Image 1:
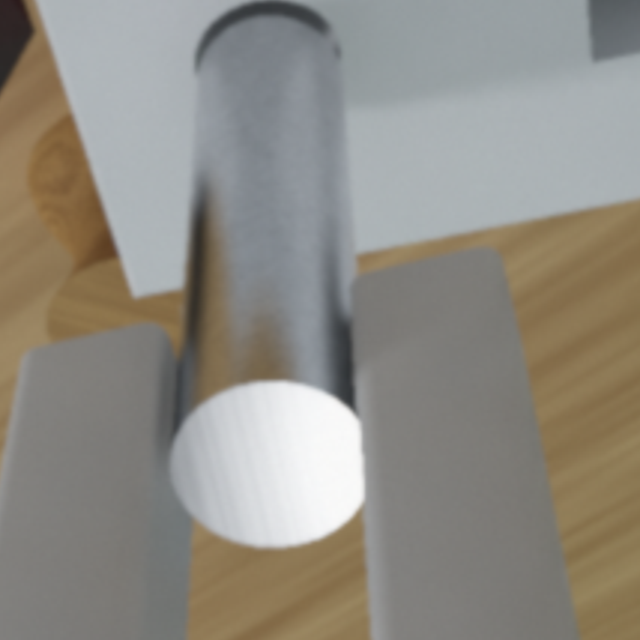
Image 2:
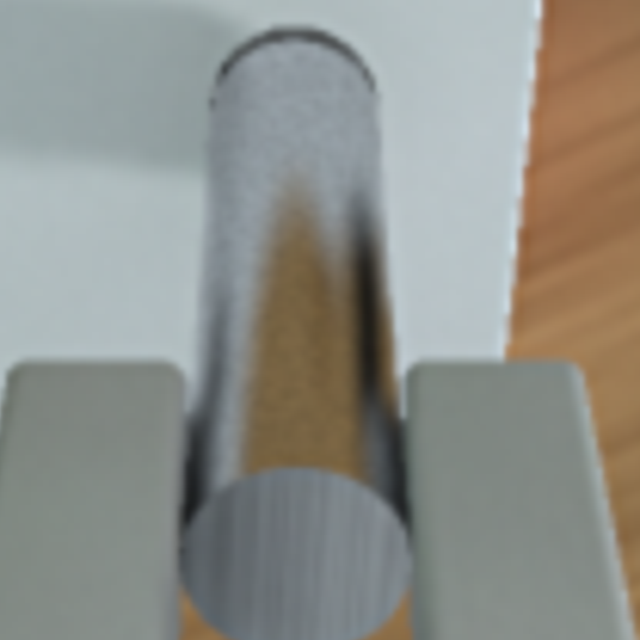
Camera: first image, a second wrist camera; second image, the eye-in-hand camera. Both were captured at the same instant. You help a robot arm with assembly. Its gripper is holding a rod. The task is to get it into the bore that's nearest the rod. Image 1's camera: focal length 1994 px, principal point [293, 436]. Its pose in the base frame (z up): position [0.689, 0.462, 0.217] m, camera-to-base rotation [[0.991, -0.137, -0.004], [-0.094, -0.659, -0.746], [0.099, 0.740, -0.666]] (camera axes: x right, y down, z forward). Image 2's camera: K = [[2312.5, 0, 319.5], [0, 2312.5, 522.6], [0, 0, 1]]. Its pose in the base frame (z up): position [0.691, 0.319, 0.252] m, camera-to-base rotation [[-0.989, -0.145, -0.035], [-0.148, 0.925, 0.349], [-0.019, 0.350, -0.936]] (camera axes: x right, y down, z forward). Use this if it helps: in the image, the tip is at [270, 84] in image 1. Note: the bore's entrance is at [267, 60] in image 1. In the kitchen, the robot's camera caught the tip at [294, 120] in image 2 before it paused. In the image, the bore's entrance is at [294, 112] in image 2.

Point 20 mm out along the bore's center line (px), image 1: [289, 209]
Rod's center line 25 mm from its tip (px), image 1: [270, 221]
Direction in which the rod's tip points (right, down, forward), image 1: [-0.01, -0.57, 0.82]
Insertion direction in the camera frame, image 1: [-0.10, -0.74, 0.67]
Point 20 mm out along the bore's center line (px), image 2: [286, 165]
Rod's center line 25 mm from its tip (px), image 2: [294, 279]
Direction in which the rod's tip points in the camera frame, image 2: [-0.01, -0.57, 0.82]
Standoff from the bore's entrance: 3 mm
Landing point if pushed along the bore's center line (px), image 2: [295, 112]
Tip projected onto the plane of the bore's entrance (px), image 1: [266, 60]
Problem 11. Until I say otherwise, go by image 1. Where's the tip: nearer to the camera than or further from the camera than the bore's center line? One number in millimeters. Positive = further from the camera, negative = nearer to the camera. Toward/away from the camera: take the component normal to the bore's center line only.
0
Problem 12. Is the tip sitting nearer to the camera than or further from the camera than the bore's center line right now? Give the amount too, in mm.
0 mm
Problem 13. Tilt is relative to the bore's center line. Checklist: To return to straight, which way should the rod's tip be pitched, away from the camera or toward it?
The tip should be pitched 14° toward the camera.
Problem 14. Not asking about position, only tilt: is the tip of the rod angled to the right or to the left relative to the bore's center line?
Right
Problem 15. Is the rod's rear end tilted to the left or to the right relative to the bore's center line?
Left
